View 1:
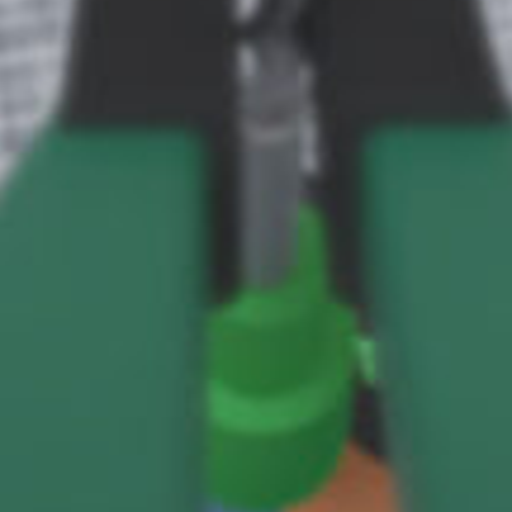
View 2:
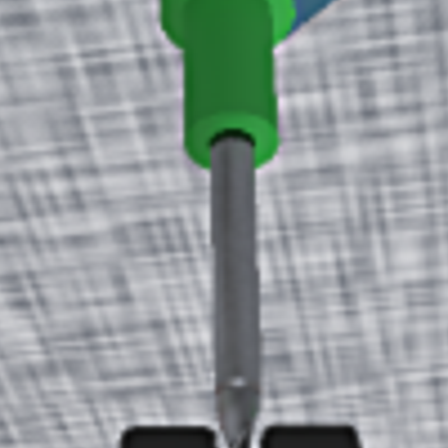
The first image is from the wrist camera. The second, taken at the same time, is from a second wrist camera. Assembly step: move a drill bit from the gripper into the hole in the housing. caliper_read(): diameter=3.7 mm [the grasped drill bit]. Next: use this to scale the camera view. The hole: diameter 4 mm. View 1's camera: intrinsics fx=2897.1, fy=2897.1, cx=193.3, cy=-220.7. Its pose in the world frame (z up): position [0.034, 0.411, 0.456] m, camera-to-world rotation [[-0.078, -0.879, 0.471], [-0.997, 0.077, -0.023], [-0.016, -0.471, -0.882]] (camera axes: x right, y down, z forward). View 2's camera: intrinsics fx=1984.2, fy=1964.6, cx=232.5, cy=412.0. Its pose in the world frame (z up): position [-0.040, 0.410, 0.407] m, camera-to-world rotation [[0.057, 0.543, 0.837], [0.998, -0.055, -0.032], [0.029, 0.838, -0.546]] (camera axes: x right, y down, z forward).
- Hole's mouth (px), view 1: (262, 257)
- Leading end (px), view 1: (262, 260)
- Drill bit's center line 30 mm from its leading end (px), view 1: (271, 68)
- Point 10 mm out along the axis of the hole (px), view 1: (263, 197)
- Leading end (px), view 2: (232, 150)
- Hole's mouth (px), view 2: (231, 144)
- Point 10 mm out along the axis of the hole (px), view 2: (235, 236)
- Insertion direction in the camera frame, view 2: [-0.03, -0.84, 0.55]
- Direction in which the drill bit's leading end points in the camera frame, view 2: [-0.02, -0.83, 0.56]
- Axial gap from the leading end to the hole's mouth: 1.1 mm
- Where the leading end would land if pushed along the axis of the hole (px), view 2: (231, 139)
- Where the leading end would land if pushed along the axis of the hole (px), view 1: (262, 266)
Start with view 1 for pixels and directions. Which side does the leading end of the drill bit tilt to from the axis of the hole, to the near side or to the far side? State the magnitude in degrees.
Far side, 1°
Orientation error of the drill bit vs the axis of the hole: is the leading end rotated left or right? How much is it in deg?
Left, 1°
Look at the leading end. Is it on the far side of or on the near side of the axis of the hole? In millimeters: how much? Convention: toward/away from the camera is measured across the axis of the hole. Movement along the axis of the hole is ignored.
Near side, 0.5 mm
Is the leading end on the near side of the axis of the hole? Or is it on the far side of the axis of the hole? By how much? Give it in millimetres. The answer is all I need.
Near side, 0.5 mm
